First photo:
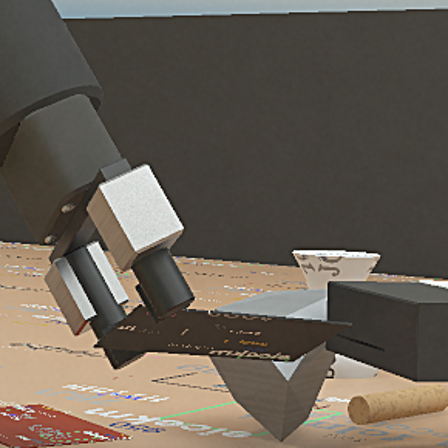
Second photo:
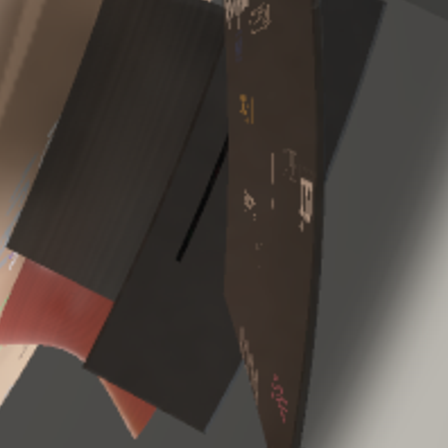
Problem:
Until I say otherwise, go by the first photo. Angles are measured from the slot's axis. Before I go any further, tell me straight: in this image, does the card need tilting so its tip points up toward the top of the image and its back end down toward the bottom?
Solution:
Yes
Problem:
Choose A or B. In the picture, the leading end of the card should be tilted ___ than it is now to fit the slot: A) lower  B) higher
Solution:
B
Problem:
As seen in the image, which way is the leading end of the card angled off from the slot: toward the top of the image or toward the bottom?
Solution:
bottom
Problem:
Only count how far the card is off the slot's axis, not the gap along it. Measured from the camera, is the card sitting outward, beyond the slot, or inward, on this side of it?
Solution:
Inward
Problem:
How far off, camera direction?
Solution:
2.1 mm too close to the camera.
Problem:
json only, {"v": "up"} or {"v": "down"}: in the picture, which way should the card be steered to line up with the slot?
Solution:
{"v": "up"}
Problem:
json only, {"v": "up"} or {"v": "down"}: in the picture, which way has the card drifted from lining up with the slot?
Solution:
{"v": "down"}
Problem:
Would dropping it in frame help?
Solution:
No
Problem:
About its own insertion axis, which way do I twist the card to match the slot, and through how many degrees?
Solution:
Clockwise, through 23 degrees.
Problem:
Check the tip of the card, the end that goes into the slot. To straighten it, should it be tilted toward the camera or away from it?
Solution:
Toward the camera
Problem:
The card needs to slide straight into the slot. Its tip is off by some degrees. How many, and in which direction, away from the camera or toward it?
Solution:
4 degrees, away from the camera.
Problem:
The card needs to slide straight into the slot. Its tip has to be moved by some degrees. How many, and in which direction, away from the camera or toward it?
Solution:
4 degrees, toward the camera.
